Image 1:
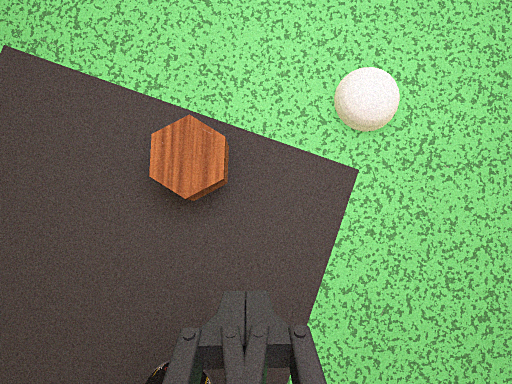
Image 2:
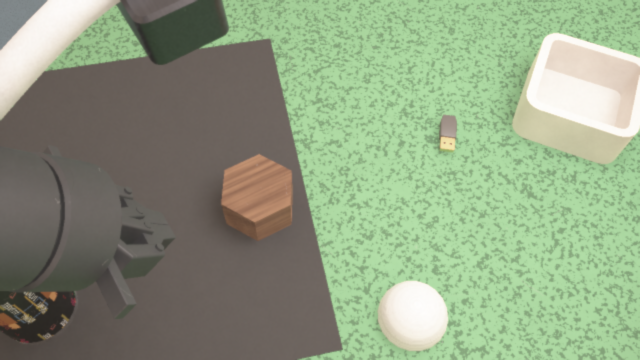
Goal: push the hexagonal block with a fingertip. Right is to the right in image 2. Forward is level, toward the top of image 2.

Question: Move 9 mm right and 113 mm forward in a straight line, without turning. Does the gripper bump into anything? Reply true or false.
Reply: false
